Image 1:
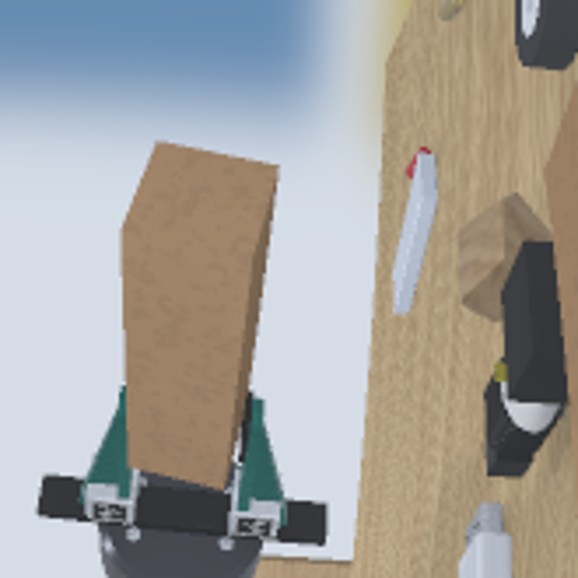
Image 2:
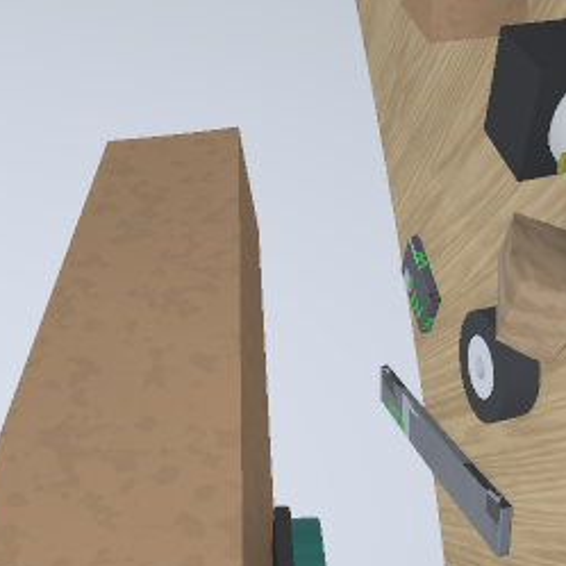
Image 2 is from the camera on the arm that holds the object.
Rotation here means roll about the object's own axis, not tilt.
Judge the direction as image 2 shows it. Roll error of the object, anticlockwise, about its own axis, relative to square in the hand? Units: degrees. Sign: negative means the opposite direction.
+9
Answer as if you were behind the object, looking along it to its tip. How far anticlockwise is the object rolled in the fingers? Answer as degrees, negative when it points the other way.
+9
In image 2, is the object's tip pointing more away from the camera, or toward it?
away
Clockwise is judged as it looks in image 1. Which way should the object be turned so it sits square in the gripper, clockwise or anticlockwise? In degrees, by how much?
9° anticlockwise
